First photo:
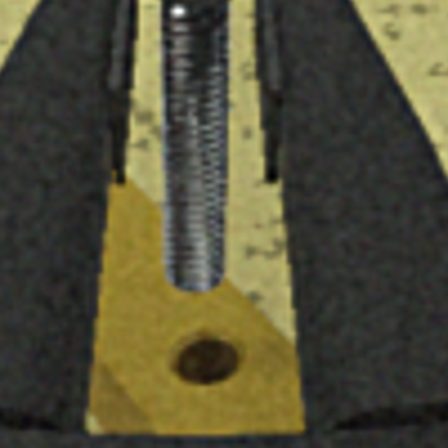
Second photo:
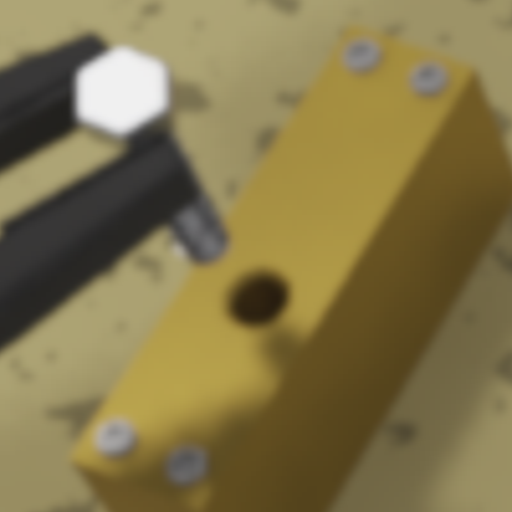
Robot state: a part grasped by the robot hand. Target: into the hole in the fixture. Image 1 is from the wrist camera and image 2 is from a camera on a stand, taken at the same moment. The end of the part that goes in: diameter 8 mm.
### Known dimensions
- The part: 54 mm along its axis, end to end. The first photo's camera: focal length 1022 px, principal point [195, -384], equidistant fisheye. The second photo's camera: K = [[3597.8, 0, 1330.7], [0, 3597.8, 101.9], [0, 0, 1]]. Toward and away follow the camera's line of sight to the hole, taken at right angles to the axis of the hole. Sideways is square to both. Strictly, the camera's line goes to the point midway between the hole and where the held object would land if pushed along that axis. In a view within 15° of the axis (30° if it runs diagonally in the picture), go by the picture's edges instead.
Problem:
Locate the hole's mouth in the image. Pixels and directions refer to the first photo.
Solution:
[206, 356]
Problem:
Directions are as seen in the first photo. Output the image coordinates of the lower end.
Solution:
[195, 273]
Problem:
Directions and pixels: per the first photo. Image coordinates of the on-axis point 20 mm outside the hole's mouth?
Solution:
[188, 270]
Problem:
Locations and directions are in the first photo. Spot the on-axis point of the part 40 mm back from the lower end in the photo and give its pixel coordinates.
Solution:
[195, 30]
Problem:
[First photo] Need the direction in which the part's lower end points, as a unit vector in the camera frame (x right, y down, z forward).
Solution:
[0.00, 0.98, 0.19]
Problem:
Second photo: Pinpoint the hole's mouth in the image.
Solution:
[257, 298]
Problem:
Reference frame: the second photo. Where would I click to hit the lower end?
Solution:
[205, 244]
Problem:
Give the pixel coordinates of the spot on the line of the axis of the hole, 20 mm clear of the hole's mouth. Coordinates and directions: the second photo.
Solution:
[223, 236]
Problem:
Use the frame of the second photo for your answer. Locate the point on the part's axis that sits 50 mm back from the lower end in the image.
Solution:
[128, 103]
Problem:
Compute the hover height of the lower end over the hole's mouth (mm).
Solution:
22.4 mm
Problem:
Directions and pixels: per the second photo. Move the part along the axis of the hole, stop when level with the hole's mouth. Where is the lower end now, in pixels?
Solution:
[244, 313]
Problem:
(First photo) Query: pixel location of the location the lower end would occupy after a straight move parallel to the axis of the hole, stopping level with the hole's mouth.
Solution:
[215, 370]
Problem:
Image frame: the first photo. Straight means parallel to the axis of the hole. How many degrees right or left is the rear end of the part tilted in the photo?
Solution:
7° right.
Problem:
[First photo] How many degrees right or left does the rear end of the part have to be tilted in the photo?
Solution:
7° left.
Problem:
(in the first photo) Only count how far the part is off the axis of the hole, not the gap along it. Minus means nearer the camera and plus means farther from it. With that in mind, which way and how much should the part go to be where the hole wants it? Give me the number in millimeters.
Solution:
+3.1 mm
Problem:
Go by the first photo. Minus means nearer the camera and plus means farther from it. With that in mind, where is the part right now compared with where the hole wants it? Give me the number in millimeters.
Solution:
-3.1 mm
